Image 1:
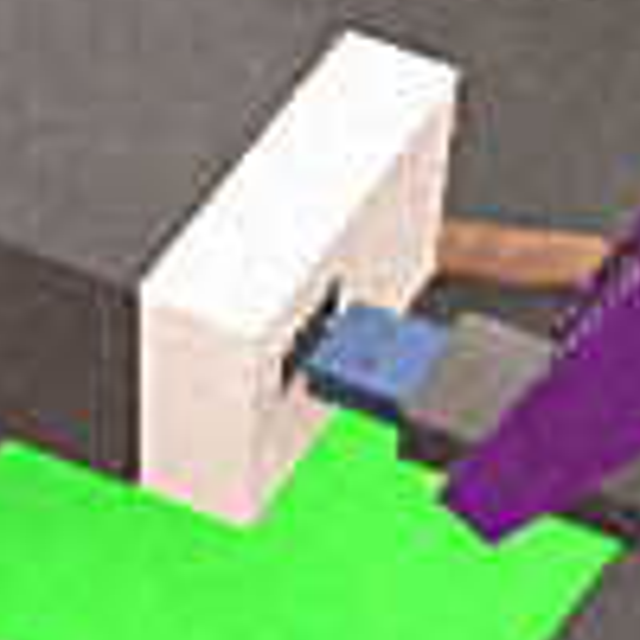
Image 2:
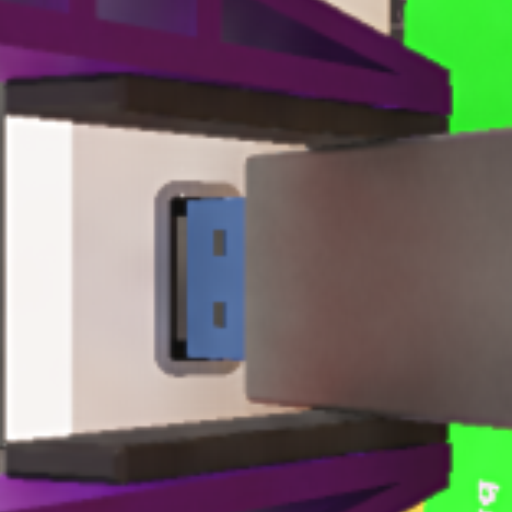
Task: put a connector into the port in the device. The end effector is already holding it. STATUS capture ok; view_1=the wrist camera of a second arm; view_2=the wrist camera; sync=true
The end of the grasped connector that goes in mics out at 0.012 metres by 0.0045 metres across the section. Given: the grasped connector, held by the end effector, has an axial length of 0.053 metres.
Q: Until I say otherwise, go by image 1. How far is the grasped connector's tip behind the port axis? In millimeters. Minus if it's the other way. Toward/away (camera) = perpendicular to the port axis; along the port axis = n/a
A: 0

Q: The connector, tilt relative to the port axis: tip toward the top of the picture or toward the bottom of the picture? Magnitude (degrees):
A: 0 degrees

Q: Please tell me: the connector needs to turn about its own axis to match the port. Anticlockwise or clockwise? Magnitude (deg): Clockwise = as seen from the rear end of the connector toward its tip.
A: 0 degrees

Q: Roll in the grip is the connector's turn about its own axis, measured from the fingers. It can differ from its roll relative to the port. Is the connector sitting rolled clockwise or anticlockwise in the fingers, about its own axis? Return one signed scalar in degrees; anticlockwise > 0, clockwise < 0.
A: 0
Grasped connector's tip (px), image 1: [328, 345]
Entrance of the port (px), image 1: [308, 337]
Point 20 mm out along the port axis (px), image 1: [477, 402]
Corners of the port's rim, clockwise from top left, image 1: [336, 283], [333, 321], [280, 392], [282, 354]
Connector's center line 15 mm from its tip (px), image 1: [454, 393]
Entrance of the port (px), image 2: [199, 278]
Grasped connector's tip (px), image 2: [212, 278]
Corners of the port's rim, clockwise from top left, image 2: [168, 195], [230, 197], [230, 360], [168, 361]
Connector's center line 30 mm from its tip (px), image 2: [414, 278]
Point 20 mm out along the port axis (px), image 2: [323, 278]
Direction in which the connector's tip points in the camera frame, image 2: [-0.57, 0.00, 0.82]
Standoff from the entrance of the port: 2 mm
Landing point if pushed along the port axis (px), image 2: [199, 278]
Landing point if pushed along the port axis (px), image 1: [308, 337]
